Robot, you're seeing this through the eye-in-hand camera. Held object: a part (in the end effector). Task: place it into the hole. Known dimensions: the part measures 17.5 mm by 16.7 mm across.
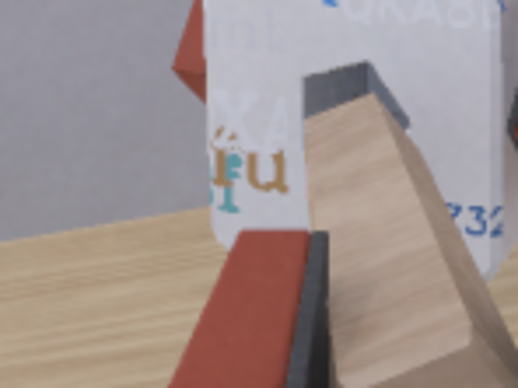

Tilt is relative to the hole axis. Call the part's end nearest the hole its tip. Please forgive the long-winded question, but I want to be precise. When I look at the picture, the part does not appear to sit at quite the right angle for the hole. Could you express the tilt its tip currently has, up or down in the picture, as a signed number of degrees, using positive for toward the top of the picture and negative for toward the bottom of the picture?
-5.4°
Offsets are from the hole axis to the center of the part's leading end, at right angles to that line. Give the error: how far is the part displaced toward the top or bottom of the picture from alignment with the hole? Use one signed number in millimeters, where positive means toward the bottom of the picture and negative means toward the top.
+1.7 mm
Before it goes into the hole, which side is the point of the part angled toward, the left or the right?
It's angled toward the left.
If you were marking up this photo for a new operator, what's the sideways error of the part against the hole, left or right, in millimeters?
Right, 4.6 mm
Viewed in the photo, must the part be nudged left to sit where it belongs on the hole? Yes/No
Yes
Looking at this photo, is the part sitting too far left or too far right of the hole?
It's sitting too far right.
